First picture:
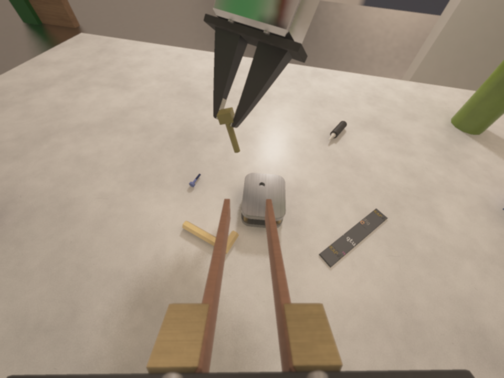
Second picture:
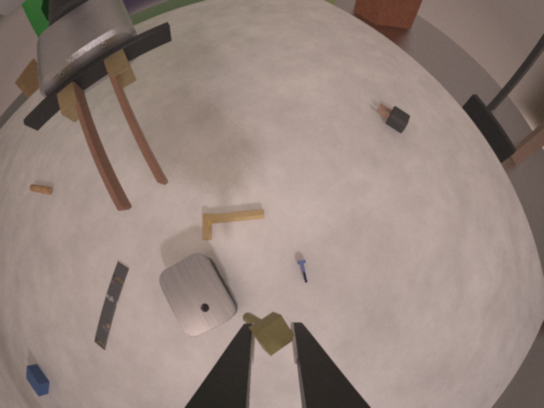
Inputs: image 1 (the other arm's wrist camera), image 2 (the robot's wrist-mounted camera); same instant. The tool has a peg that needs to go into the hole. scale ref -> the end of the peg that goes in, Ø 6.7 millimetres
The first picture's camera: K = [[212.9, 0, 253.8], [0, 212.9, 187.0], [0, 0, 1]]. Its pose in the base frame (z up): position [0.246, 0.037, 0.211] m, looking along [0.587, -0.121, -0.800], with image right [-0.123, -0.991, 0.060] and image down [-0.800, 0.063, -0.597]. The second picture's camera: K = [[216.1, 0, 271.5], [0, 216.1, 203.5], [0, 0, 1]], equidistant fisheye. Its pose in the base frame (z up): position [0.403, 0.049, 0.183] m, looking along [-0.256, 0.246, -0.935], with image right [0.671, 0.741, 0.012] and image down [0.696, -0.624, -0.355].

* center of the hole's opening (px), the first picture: (262, 184)
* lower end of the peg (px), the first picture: (237, 151)
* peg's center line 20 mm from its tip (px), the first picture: (231, 134)
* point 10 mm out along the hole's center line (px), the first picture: (262, 179)
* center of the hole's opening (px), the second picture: (204, 307)
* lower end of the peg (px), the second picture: (248, 317)
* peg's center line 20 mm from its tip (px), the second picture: (258, 324)
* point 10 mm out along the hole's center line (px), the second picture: (200, 309)
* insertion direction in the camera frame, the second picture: [-0.01, 0.35, 0.93]
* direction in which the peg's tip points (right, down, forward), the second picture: [-0.36, 0.31, 0.88]
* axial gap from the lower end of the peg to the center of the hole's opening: 29 mm
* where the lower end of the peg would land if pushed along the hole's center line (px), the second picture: (252, 311)
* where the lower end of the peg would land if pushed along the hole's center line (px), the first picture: (237, 169)

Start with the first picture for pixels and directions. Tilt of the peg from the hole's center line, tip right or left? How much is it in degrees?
16 degrees right

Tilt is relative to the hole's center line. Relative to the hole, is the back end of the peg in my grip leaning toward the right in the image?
No

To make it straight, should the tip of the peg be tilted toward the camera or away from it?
The tip should be tilted 12° away from the camera.

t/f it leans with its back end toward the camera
false

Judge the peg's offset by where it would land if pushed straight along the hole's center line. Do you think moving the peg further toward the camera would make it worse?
No

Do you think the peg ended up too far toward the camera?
No

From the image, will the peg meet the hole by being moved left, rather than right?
No

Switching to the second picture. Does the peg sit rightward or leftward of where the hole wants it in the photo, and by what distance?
Rightward, 35 mm
